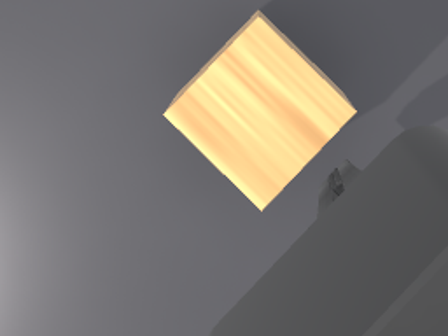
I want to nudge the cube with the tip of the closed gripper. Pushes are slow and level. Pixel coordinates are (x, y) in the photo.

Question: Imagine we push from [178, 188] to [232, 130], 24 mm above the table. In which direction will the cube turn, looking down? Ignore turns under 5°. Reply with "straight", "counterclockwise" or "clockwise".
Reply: straight
